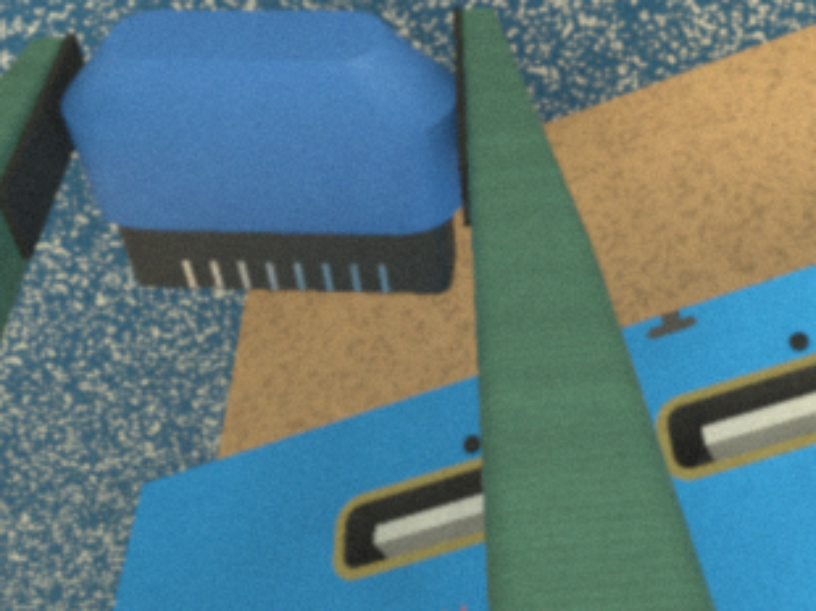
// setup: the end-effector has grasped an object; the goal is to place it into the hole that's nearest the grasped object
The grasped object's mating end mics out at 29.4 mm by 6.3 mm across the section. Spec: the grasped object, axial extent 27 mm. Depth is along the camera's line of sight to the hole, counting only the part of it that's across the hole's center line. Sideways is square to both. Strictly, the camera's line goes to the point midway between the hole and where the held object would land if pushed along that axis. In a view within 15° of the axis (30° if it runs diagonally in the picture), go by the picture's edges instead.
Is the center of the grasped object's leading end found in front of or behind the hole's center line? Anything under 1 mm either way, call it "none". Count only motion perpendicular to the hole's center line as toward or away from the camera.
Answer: Behind

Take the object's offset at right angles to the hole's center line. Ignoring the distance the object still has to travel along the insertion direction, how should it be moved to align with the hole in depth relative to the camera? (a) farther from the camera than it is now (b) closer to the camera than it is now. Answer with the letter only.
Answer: b

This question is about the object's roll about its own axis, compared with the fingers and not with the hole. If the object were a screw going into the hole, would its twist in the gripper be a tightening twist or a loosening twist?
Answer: It would be a tightening twist of 7 degrees.

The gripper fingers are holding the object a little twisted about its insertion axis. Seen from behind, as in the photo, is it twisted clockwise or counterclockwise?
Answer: Clockwise

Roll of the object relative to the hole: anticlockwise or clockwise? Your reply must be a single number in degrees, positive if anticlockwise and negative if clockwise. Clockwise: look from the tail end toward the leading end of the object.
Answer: -7

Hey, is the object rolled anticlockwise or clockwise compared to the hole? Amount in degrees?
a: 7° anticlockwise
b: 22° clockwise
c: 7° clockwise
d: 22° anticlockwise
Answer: c

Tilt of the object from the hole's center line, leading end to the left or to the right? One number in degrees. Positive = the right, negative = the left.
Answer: -17

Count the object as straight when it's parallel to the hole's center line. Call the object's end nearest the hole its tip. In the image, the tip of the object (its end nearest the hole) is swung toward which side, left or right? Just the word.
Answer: left

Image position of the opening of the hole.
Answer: [474, 500]

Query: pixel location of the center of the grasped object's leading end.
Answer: [297, 266]

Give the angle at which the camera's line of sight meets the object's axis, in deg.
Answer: 43°

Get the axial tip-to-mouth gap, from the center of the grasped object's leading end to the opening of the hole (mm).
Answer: 31.3 mm

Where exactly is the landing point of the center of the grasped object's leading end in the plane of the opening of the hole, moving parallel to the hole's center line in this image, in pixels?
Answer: [443, 442]

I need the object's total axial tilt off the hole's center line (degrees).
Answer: 21°

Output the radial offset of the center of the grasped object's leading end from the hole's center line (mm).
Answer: 8.4 mm
